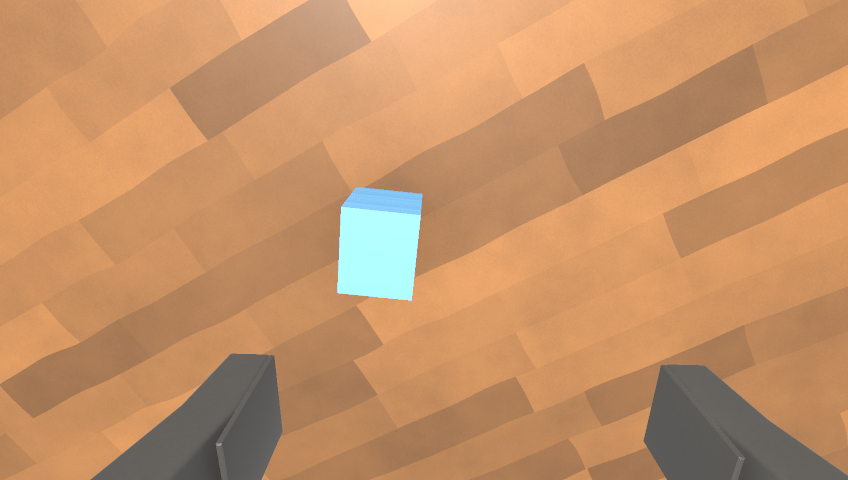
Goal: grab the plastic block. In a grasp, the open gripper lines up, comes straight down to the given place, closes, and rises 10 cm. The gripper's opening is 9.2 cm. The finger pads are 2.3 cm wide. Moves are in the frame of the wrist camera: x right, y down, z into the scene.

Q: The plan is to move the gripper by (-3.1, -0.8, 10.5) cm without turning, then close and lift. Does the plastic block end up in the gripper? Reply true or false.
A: false
